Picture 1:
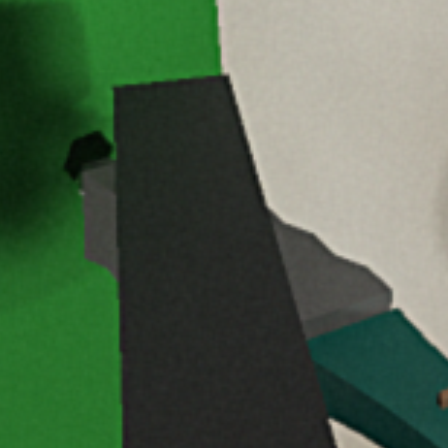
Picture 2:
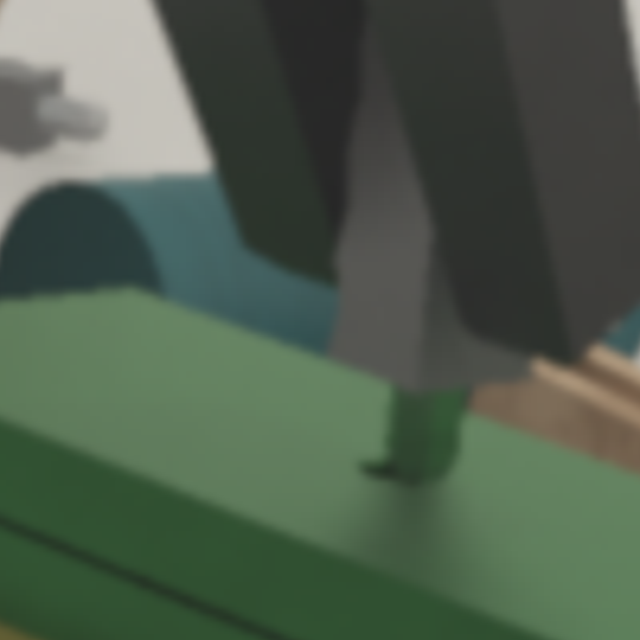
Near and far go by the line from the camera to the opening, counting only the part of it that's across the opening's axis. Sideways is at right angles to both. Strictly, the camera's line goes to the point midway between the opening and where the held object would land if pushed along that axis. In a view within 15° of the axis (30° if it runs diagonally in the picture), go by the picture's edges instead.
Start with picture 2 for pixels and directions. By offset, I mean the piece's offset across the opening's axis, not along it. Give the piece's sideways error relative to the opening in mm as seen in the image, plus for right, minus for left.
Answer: +1 mm

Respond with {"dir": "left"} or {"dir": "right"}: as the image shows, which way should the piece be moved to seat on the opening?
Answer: {"dir": "left"}

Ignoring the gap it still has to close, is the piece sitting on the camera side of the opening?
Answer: Yes

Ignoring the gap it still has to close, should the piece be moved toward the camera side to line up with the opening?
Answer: No

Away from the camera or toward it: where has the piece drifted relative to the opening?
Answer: Toward it
